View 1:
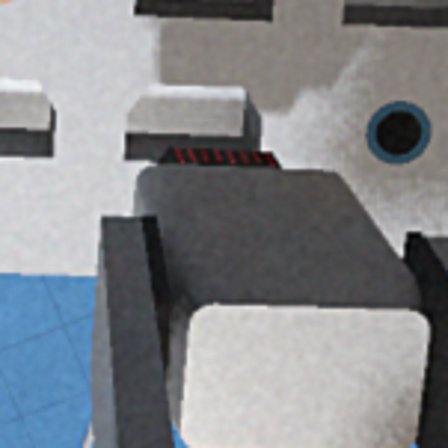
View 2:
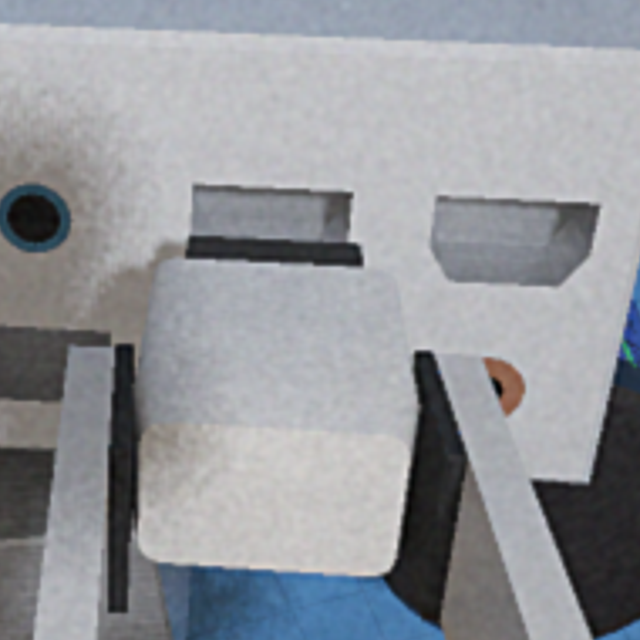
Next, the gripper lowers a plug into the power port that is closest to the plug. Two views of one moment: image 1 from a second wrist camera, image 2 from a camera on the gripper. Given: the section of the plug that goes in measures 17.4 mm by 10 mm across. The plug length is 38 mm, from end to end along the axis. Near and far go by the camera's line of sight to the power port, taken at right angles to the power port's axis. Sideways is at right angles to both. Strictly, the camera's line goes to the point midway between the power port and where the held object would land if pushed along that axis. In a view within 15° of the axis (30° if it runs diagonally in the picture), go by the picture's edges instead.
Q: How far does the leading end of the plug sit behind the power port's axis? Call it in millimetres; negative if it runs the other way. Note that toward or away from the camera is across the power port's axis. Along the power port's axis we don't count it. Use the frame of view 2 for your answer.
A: -1.6
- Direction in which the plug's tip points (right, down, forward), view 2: [0.09, -0.51, 0.86]
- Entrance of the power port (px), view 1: (194, 125)
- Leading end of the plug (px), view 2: (271, 282)
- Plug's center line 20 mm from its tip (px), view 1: (256, 274)
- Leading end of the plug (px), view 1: (216, 189)
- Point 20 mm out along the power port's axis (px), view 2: (268, 315)
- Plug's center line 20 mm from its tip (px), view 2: (270, 383)
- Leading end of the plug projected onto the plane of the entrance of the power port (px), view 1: (192, 137)
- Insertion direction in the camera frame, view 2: [0.09, -0.52, 0.85]
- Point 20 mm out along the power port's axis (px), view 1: (226, 190)
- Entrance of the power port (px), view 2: (269, 230)
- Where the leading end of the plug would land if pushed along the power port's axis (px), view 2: (271, 217)
